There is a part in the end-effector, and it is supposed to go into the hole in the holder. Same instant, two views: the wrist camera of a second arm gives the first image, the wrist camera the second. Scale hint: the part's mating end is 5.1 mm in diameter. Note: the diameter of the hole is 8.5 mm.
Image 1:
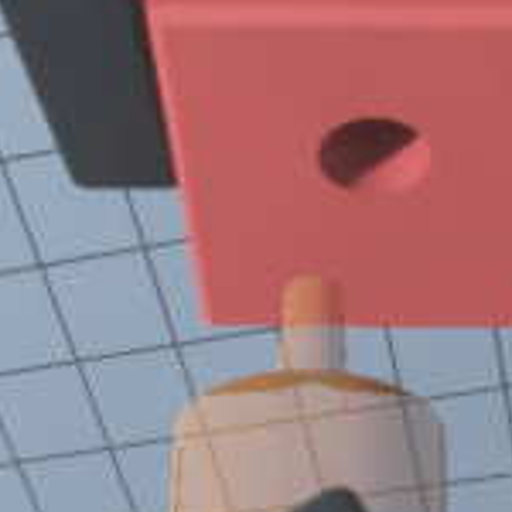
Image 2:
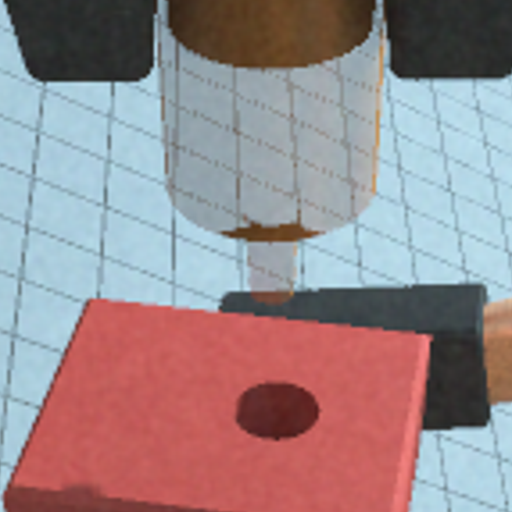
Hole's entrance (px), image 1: (374, 157)
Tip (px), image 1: (314, 293)
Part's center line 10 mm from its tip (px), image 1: (311, 414)
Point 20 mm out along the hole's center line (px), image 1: (374, 391)
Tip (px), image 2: (271, 290)
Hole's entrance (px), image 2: (276, 410)
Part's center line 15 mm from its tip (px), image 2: (271, 151)
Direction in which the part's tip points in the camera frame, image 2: [0.00, 0.68, 0.74]
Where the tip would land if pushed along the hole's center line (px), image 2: (272, 380)
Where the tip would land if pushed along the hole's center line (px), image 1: (316, 168)
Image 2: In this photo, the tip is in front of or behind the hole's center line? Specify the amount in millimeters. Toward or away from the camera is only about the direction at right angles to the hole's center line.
4.5 mm behind
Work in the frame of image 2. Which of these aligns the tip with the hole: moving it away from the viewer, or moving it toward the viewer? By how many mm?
4.5 mm toward
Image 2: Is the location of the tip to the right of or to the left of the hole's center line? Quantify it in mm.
0.4 mm left
